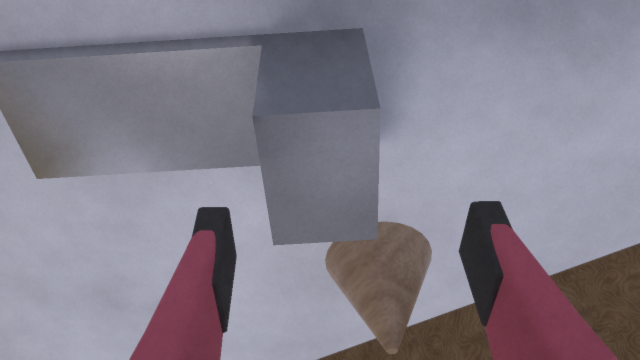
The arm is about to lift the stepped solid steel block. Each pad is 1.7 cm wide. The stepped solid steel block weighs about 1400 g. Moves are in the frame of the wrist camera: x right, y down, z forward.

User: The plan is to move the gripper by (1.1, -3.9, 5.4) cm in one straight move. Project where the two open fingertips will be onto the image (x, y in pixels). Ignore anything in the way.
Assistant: (288, 111) and (453, 108)

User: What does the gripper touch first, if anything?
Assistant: The stepped solid steel block

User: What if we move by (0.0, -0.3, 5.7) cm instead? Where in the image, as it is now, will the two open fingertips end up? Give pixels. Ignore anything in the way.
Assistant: (258, 208) and (421, 205)

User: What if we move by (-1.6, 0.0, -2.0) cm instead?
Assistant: (147, 241) and (417, 235)
